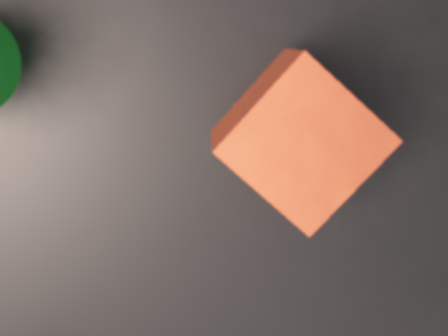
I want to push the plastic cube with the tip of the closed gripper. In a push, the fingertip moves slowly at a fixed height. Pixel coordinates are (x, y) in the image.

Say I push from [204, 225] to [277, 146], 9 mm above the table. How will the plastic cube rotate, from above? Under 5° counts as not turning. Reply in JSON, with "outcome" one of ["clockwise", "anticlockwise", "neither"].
{"outcome": "neither"}
